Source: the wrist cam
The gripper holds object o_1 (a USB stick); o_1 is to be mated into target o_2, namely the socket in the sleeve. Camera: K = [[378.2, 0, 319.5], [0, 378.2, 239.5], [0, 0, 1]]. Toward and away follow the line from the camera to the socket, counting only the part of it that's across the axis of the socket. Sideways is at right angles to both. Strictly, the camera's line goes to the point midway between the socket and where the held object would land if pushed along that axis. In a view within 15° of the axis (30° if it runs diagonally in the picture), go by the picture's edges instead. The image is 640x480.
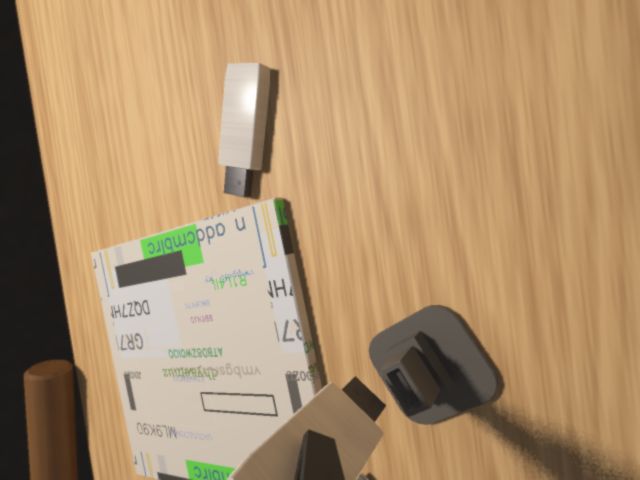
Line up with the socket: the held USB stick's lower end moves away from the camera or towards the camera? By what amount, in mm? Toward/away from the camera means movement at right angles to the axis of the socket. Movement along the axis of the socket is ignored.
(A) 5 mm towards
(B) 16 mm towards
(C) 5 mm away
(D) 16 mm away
A
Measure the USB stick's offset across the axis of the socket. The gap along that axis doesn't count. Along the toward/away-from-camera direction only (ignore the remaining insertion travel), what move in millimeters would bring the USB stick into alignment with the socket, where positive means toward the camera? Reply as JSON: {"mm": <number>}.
{"mm": 5}
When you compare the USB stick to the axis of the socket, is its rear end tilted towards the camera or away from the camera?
Towards
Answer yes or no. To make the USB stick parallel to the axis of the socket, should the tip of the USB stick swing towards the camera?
Yes
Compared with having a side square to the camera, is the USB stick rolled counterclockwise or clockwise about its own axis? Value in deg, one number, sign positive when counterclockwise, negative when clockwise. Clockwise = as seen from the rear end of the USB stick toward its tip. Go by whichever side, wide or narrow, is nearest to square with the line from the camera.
1
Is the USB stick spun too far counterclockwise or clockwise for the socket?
Counterclockwise
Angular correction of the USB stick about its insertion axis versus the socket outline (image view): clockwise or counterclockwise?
clockwise
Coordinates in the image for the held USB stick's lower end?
x=366, y=395
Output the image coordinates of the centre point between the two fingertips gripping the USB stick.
x=307, y=451
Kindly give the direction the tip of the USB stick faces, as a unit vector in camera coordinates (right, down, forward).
[0.48, -0.07, 0.88]
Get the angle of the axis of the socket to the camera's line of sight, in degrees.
32°
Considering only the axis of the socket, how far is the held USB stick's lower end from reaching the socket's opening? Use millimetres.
8 mm
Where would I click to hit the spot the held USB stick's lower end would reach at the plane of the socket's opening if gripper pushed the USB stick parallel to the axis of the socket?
x=376, y=384
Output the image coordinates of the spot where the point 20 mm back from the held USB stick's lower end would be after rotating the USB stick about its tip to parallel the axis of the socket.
x=335, y=431
